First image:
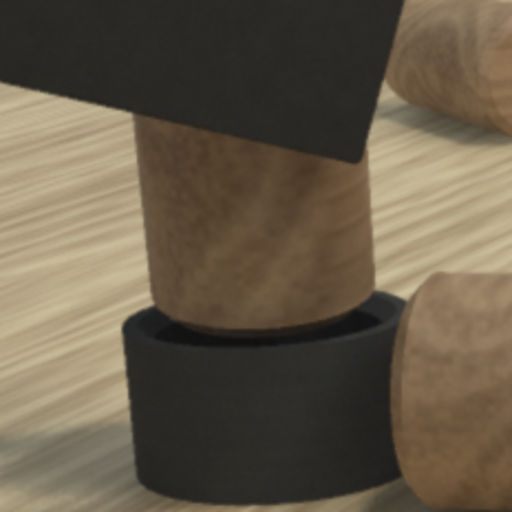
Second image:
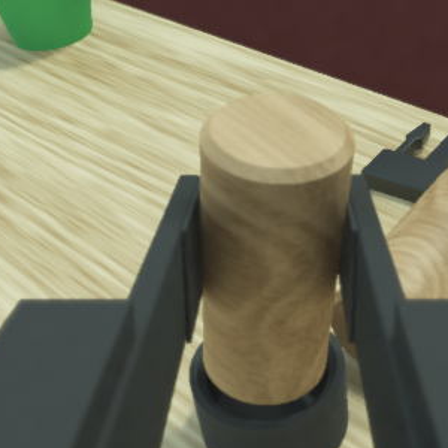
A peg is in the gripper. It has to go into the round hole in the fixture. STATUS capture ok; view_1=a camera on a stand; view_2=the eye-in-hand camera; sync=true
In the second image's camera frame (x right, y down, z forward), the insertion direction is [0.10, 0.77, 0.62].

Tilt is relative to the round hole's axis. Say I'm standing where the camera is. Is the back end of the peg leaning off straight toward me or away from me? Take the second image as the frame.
Toward

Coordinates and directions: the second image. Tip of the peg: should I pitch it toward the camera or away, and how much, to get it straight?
Toward, 3°

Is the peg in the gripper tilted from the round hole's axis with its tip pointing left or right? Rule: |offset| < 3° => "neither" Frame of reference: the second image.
left

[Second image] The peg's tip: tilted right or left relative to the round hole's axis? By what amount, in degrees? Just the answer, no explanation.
left, 8°

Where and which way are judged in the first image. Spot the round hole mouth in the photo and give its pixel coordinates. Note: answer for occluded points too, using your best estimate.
[267, 316]

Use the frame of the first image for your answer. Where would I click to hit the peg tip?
[265, 301]

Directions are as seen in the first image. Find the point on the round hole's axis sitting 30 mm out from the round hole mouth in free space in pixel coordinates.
[249, 89]

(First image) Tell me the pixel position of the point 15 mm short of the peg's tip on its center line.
[256, 193]

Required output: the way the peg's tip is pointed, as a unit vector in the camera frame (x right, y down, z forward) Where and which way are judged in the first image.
[0.02, 0.88, 0.48]

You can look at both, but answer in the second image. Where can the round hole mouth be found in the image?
[266, 365]

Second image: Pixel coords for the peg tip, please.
[264, 360]

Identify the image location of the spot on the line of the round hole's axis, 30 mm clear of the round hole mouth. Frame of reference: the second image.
[252, 274]

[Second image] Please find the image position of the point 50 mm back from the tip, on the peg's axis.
[273, 199]

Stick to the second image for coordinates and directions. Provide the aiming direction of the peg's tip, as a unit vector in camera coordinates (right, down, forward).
[-0.04, 0.75, 0.65]

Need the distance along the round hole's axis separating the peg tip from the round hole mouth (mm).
2 mm

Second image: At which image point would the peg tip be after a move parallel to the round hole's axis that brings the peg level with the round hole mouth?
[265, 366]

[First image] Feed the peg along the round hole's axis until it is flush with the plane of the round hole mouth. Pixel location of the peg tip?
[266, 316]

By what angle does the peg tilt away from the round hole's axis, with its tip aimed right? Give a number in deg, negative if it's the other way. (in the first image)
0
